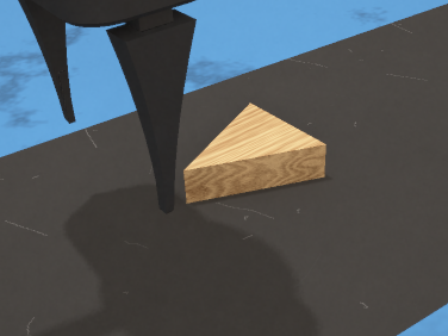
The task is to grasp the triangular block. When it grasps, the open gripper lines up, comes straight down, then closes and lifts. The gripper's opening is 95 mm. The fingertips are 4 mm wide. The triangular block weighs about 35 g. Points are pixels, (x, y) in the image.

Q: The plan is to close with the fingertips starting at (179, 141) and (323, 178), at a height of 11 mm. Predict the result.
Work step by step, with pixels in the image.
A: Way in: clear.
The fingers overlap it by 12 mm from their tips.
Width at the pads: 36 mm
Once gripped, the pads press on it about 25° from head-on.
Weight: about 35 g
Center of mass: (254, 153), 7 mm horizontally from the middle of where it's gripped
The pads can hold that.
Answer: It's held firmly, and lifts cleanly.
